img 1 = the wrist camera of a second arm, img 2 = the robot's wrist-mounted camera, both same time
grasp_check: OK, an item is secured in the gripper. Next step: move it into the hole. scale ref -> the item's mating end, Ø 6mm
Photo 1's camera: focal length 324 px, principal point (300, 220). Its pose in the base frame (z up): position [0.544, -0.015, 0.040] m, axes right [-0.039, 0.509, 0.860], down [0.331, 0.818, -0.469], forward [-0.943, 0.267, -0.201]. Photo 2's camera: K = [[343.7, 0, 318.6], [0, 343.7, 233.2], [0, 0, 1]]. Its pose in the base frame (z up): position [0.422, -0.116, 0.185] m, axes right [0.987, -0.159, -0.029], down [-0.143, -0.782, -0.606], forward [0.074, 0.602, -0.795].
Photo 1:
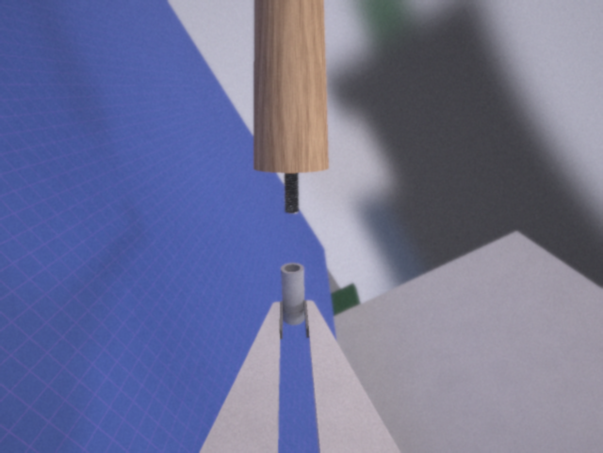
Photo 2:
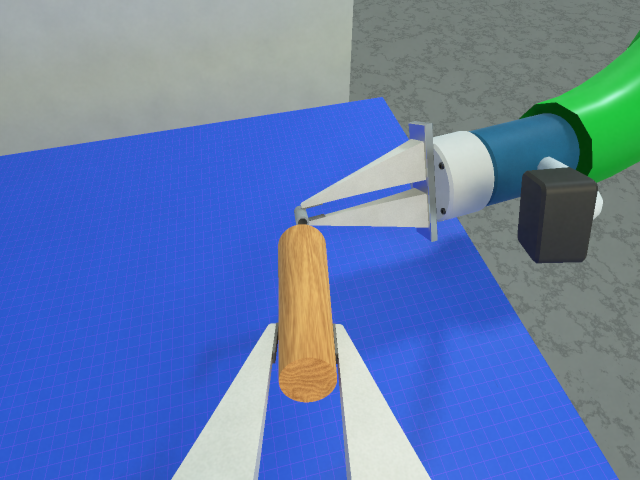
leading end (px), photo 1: (291, 212)
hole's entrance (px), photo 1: (292, 268)
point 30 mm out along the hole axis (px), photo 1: (289, 195)
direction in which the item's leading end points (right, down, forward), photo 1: [0.00, 0.96, 0.27]
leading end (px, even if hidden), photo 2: (301, 235)
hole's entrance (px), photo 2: (302, 222)
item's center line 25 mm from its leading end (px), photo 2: (302, 252)
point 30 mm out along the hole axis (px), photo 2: (306, 240)
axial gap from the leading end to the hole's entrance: 2.3 cm
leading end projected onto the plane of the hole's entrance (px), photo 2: (299, 222)
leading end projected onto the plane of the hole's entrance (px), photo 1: (293, 265)

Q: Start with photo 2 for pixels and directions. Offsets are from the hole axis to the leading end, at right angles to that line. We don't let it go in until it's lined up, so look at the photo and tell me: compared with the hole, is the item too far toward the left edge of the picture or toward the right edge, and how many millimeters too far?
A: Toward the left edge, 2 mm

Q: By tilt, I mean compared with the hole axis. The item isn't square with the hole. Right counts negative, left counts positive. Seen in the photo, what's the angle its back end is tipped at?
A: 3.3°

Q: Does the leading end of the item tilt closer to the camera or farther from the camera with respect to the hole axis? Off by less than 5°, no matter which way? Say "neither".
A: neither

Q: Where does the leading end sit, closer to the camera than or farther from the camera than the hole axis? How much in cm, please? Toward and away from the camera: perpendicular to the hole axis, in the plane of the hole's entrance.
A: 0.0 cm

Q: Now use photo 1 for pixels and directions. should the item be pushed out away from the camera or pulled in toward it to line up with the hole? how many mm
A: pulled in toward the camera, 2 mm

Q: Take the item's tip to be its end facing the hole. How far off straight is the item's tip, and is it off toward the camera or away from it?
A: 3.3°, toward the camera

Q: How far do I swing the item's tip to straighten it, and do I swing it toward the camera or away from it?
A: 3.3°, away from the camera
